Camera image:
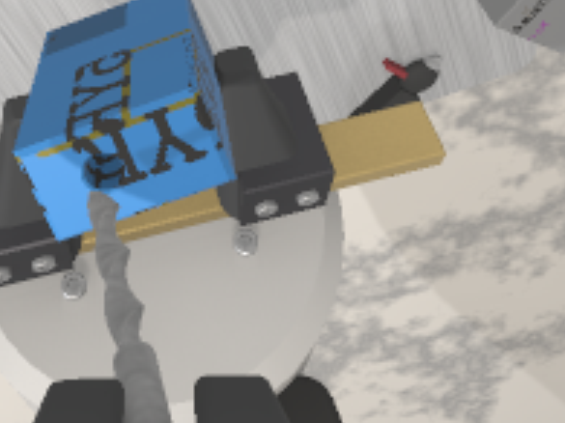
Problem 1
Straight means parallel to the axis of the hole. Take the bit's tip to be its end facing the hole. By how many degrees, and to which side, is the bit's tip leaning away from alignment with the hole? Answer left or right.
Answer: 8 degrees, left
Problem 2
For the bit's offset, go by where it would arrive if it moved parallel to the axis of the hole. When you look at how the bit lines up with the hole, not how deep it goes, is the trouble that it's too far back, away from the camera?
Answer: Yes
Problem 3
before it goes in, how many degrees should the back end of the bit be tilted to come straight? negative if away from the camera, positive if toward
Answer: -7°
